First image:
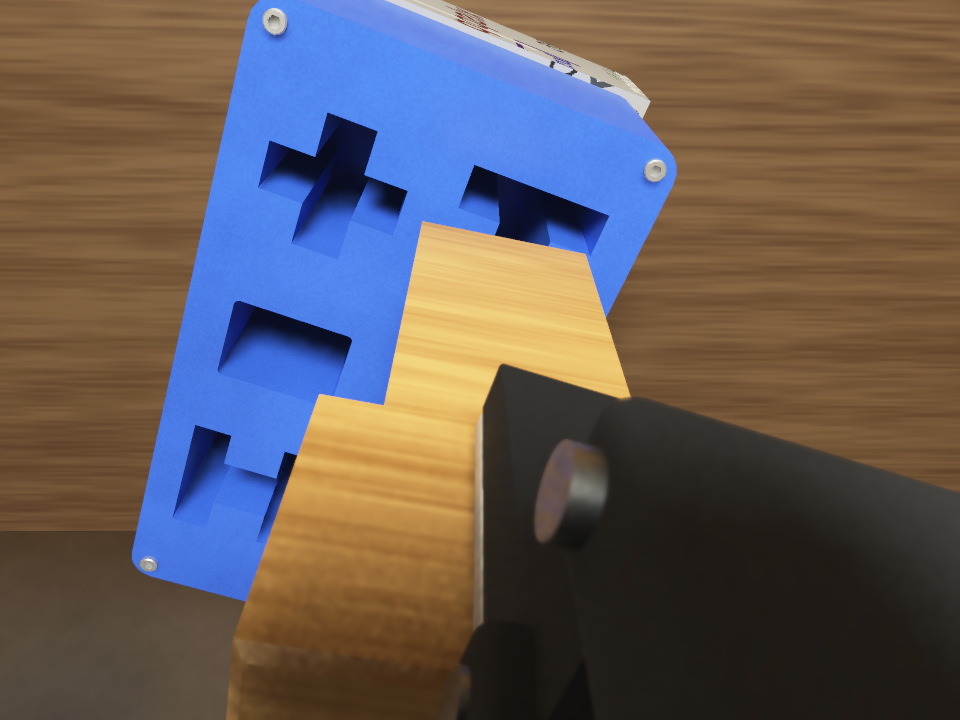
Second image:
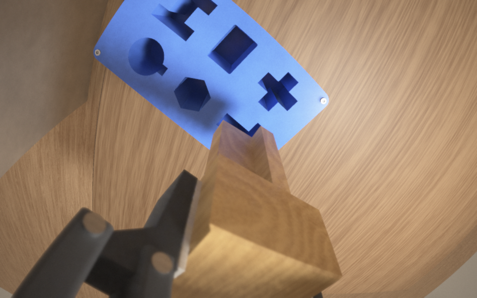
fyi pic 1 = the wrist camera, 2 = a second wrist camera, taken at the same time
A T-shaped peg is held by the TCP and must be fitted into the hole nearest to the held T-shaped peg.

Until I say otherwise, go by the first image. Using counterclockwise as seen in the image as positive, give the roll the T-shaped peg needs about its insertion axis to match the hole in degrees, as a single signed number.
-8.8
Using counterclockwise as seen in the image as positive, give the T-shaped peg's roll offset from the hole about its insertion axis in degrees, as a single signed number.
8.8
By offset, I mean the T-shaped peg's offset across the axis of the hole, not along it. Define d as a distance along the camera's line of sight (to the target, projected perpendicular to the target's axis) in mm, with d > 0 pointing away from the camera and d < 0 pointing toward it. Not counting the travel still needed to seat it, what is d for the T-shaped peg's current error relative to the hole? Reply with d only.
1.1
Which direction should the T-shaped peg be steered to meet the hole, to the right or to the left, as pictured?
It should be steered to the right.
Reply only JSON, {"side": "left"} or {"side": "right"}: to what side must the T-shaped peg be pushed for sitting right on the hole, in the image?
{"side": "right"}
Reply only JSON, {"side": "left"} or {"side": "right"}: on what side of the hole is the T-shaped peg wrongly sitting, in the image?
{"side": "left"}
